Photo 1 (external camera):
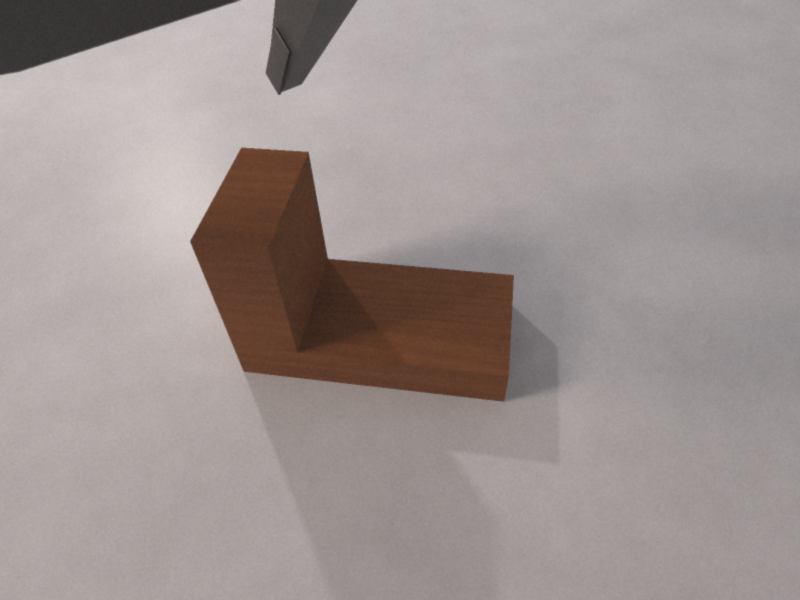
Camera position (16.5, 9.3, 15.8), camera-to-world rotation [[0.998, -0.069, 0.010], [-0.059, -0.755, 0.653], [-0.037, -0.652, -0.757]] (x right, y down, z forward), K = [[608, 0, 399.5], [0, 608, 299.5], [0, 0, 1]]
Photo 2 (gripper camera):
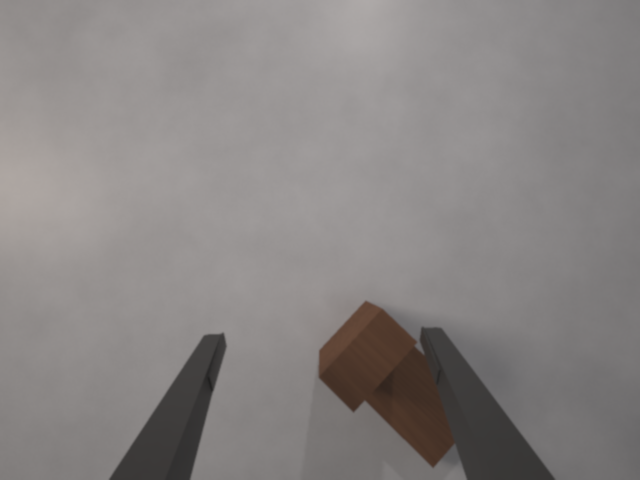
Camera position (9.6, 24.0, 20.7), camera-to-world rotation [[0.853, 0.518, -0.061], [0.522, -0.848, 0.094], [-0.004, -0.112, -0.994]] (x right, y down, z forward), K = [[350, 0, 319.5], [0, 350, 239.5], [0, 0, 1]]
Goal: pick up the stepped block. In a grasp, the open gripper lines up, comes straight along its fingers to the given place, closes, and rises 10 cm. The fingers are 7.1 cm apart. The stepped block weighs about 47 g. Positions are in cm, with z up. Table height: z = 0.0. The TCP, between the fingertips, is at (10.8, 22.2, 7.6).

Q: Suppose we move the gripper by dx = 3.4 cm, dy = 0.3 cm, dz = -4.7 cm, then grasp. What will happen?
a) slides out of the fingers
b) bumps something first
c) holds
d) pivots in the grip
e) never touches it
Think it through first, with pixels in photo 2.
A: Open fingertips: (311, 353) and (455, 349)
Their height above the table: 2.9 cm
Way in: clear.
The fingers overlap it by 3.3 cm from their tips.
Width at the pads: 3.5 cm
Once gripped, the pads press on it about 10° from head-on.
Weight: about 47 g
Center of mass: (383, 367)
The pads can hold that.
Answer: c

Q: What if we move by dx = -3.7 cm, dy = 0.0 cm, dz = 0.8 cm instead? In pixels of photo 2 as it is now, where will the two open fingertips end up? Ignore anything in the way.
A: (129, 285) and (333, 279)

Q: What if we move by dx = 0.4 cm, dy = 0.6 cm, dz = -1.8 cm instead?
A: (252, 324) and (422, 318)
